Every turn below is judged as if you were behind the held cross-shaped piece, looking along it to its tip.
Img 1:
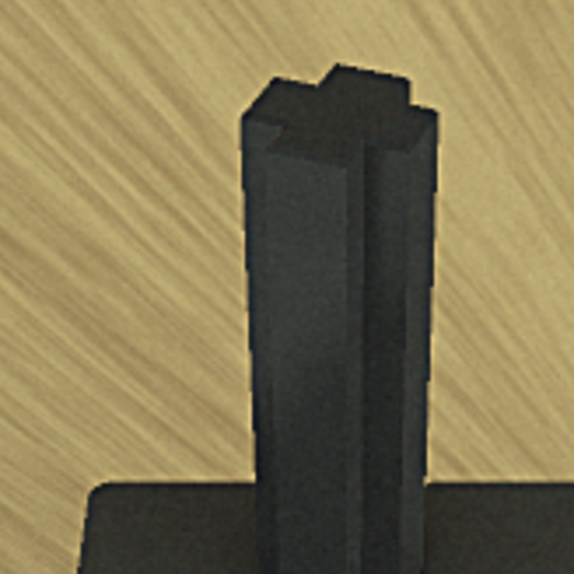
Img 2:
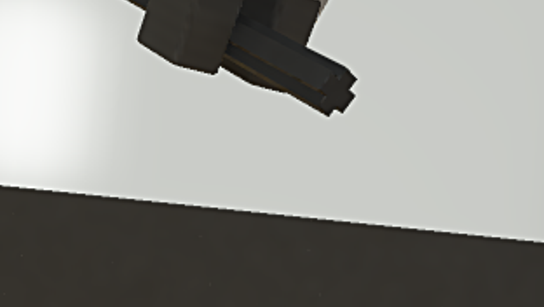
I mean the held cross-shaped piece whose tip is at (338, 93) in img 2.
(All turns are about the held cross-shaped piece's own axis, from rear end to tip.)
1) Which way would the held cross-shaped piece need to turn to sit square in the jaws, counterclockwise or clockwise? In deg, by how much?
21.7° clockwise
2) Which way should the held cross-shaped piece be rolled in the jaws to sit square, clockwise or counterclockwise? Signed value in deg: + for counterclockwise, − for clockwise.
-21.7
